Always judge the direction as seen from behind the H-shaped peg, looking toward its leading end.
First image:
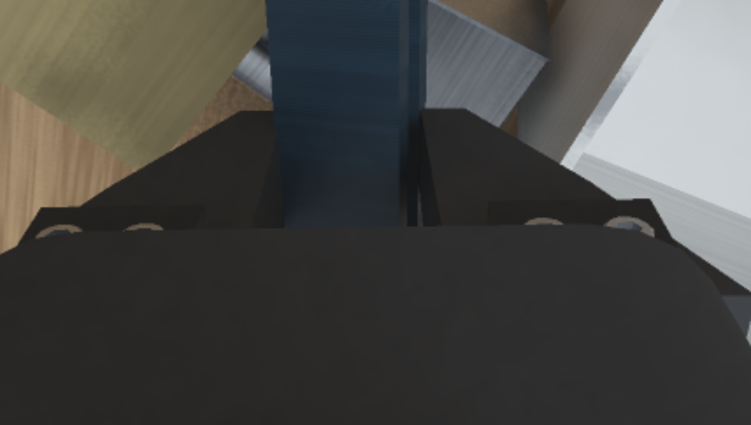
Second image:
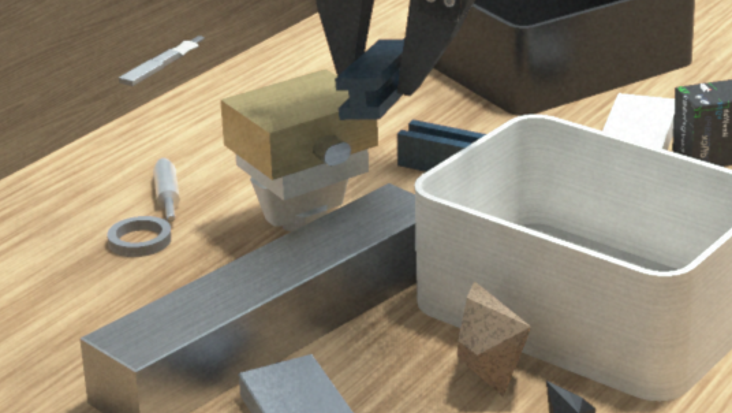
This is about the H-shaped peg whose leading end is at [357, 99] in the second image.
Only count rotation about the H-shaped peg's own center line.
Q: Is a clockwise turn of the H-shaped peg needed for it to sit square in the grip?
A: No
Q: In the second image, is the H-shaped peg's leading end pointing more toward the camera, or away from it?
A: Toward
